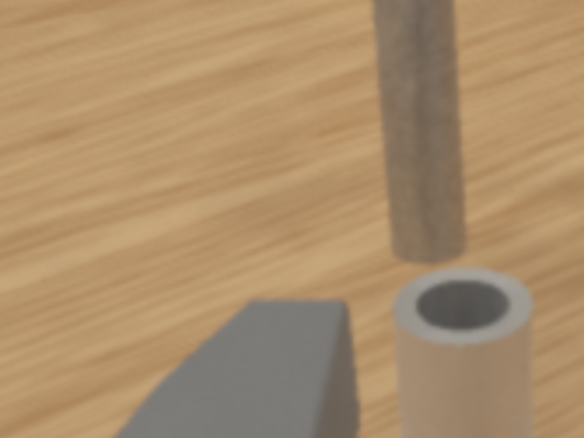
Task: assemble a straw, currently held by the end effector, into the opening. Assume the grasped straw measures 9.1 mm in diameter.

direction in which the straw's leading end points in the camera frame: [0.02, 0.87, 0.49]
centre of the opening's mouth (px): (462, 304)

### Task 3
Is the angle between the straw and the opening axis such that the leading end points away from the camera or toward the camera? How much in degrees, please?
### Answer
toward, 4°

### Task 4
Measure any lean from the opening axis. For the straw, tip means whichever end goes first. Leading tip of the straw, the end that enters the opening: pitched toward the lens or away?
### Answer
Toward the lens

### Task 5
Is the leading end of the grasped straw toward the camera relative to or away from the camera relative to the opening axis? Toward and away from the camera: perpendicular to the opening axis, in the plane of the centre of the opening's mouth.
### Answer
toward

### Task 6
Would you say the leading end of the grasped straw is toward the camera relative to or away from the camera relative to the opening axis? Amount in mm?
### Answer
toward, 4.1 mm
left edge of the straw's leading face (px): (391, 249)
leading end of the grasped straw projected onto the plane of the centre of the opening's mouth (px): (432, 324)
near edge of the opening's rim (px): (464, 330)
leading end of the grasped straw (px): (429, 247)
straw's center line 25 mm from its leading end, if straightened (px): (419, 53)
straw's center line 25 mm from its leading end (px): (416, 47)
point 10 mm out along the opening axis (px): (460, 236)
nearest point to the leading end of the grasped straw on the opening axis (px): (460, 228)
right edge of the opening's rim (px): (509, 302)
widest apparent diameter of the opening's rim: 94 px
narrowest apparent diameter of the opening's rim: 51 px
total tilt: 4°
